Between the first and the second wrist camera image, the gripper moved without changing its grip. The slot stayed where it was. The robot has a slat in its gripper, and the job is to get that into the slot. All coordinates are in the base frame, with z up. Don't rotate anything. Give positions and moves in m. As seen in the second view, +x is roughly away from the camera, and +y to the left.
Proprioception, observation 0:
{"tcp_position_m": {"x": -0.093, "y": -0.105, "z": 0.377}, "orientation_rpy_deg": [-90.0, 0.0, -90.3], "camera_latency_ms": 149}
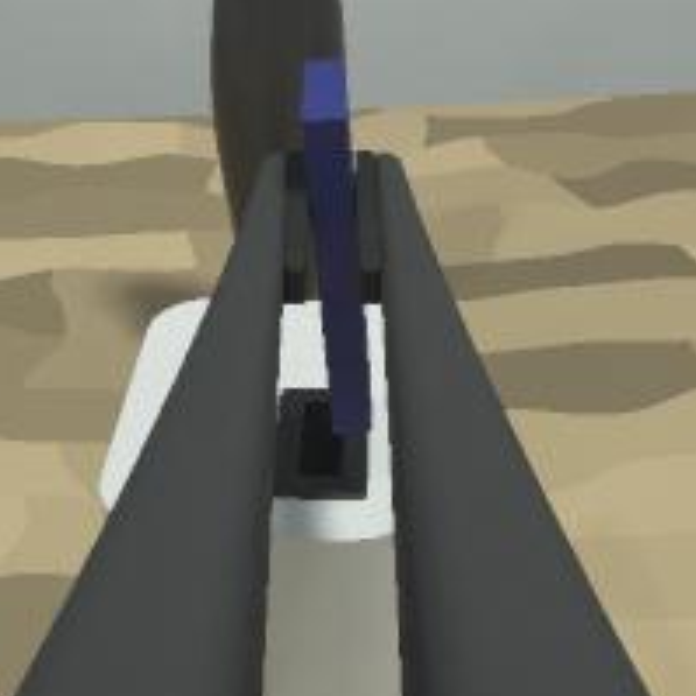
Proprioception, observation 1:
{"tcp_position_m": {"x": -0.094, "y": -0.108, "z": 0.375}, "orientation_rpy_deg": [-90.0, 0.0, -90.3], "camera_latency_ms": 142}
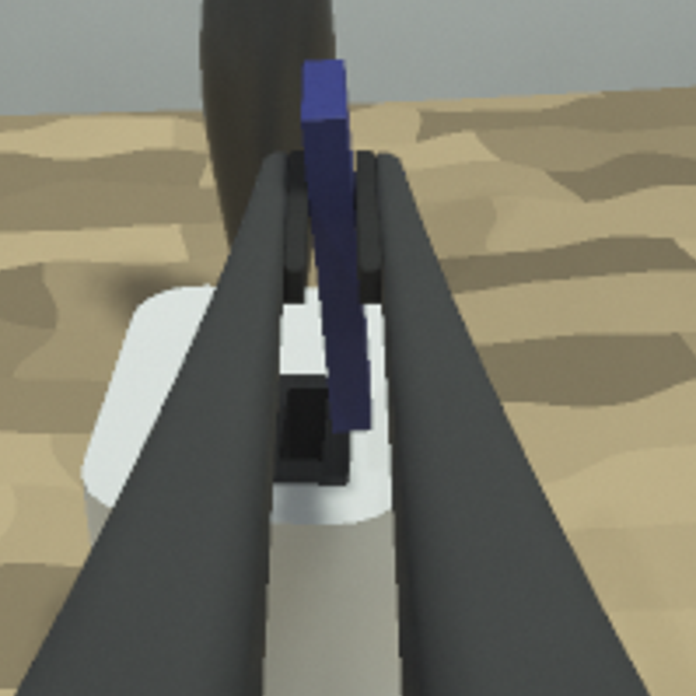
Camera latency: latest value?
142 ms

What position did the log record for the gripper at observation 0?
{"x": -0.093, "y": -0.105, "z": 0.377}

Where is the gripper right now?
{"x": -0.094, "y": -0.108, "z": 0.375}
